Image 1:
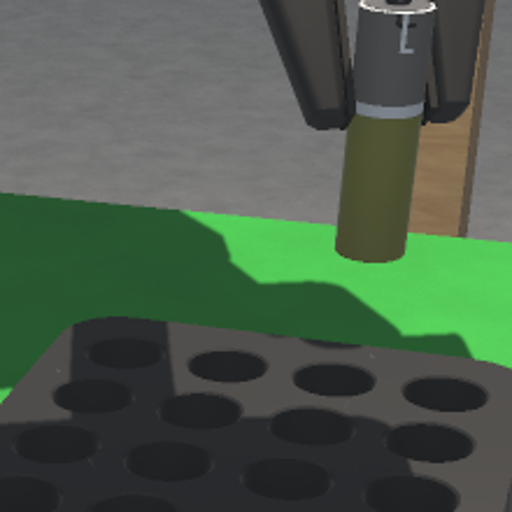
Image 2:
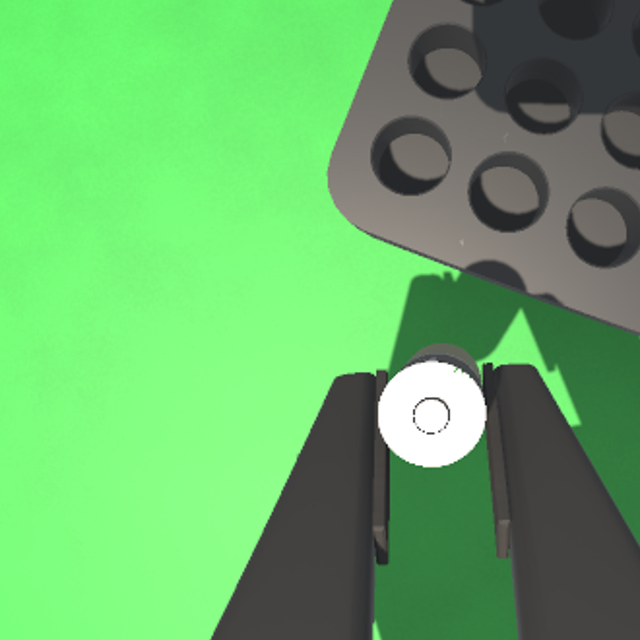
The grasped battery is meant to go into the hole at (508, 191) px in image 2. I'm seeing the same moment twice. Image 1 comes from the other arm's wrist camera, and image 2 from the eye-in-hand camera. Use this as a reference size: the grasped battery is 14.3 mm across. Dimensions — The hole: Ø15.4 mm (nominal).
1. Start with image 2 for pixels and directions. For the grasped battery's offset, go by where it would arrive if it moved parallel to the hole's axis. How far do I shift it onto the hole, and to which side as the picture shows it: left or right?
14 mm to the right
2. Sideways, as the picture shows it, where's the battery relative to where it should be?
Too far left
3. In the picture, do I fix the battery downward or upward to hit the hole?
Fix it upward in the picture.
